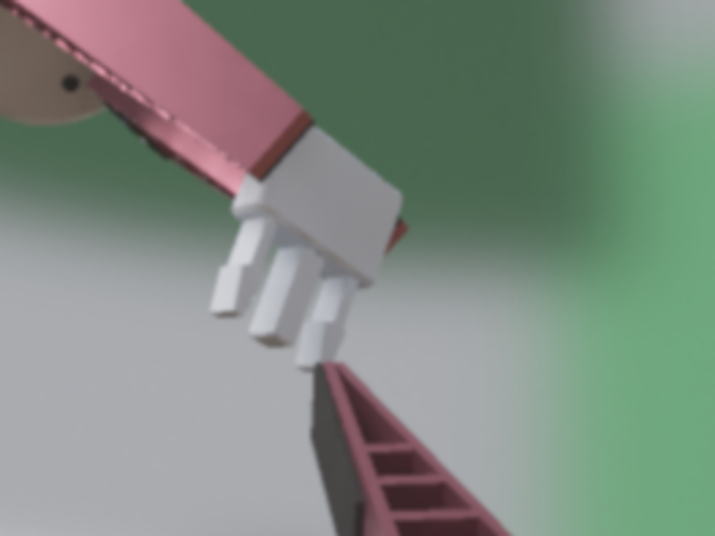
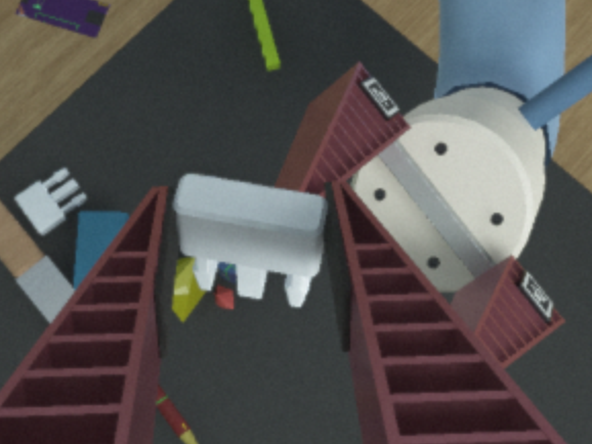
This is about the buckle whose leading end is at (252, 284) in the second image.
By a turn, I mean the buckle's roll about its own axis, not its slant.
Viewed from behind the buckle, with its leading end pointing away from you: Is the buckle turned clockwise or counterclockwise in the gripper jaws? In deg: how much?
14° clockwise
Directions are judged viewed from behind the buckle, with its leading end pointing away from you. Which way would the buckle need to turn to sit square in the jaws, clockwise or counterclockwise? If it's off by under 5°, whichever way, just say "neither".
counterclockwise
